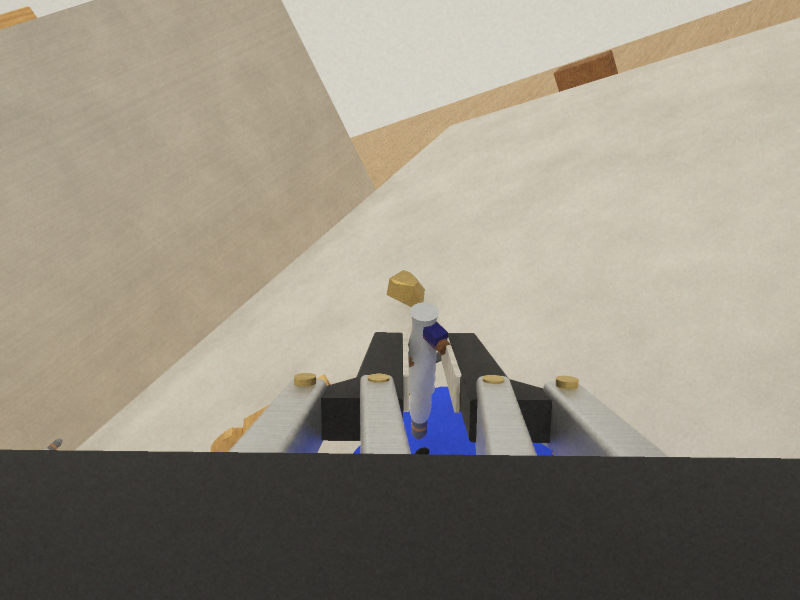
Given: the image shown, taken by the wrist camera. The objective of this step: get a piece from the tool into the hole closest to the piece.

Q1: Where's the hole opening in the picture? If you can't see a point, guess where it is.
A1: (421, 453)

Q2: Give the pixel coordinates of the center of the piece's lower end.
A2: (418, 437)

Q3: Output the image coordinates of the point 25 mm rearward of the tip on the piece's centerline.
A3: (421, 388)

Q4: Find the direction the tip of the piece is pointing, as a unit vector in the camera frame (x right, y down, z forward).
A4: [-0.01, 0.78, 0.63]

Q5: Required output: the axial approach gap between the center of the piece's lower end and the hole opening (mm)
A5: 4.8

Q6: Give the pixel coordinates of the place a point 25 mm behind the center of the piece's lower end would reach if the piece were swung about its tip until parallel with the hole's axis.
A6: (387, 383)

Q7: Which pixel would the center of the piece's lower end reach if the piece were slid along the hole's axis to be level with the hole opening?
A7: (424, 446)

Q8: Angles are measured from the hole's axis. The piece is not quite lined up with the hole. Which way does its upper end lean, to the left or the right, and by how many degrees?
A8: To the right, 20°

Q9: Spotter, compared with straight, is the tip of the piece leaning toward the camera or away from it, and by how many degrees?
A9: Away from the camera, 20°

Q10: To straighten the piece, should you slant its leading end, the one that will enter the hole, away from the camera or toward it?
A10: toward

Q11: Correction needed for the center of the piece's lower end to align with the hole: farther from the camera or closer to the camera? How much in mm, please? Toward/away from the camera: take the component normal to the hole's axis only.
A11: 2.4 mm closer

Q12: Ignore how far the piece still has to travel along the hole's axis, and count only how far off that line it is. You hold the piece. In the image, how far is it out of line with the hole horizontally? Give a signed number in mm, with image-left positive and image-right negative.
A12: -2.1 mm

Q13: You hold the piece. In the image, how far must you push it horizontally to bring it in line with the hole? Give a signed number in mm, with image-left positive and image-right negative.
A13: +2.1 mm

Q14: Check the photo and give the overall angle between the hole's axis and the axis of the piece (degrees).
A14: 28
